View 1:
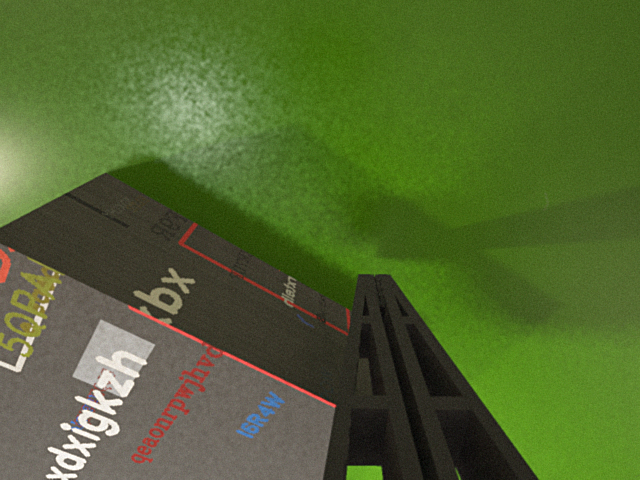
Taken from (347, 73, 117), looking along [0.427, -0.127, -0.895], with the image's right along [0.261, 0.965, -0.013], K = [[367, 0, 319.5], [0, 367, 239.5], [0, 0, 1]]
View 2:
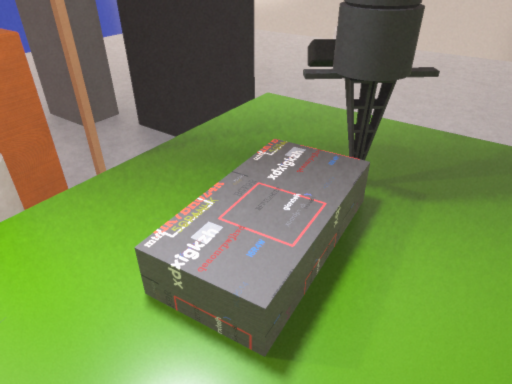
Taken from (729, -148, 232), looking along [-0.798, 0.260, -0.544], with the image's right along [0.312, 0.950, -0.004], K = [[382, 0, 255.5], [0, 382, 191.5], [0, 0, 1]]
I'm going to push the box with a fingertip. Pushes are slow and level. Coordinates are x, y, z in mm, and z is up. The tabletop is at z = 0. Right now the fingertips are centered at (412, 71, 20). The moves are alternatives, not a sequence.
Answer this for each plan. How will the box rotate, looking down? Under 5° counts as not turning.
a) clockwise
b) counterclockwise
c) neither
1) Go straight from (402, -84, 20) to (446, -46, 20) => a
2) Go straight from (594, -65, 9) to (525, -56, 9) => a
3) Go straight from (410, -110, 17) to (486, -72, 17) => b
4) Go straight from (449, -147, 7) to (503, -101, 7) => b
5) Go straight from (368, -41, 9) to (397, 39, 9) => a
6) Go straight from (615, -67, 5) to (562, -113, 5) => a
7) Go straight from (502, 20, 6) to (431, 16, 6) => b
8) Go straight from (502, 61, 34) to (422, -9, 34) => b
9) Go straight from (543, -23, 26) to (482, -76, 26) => a
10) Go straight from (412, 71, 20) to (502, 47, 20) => a
